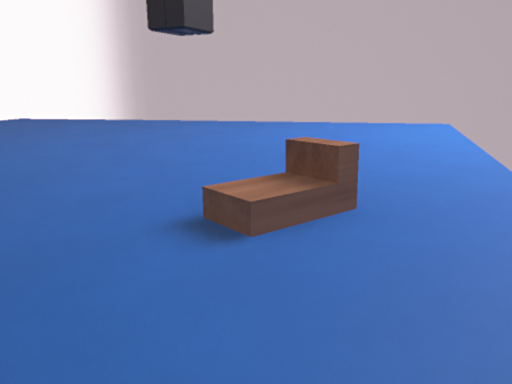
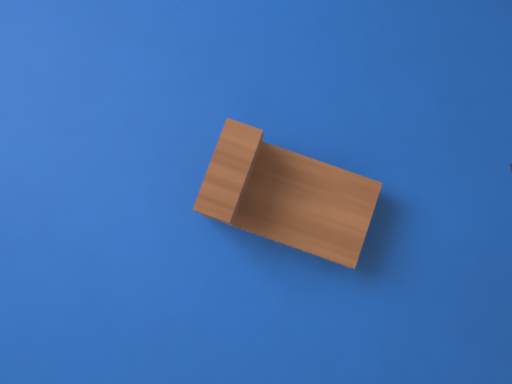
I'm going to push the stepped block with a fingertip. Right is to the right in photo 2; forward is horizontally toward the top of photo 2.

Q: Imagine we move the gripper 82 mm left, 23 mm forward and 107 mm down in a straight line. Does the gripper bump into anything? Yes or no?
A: Yes
